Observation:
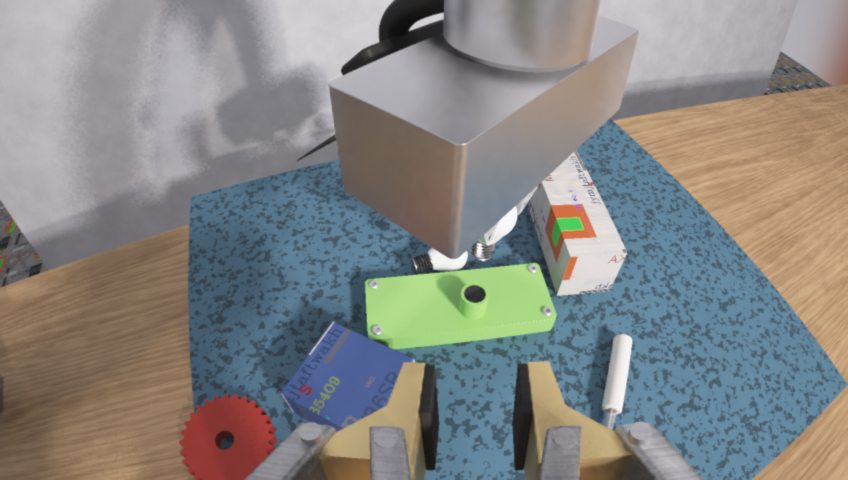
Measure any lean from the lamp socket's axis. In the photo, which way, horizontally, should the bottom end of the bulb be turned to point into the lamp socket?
Right
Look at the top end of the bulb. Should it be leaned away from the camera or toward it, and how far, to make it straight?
Toward the camera, 7.1 degrees
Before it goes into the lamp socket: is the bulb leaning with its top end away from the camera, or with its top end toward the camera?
away
